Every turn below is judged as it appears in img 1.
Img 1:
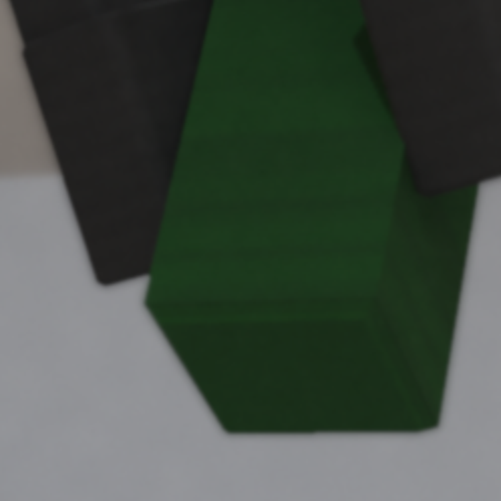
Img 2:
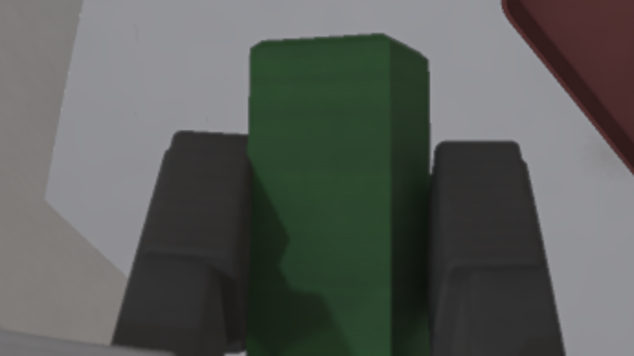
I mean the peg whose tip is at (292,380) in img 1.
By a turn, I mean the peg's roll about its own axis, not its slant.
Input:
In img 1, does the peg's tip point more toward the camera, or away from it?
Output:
toward
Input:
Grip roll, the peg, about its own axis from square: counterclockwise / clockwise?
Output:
clockwise
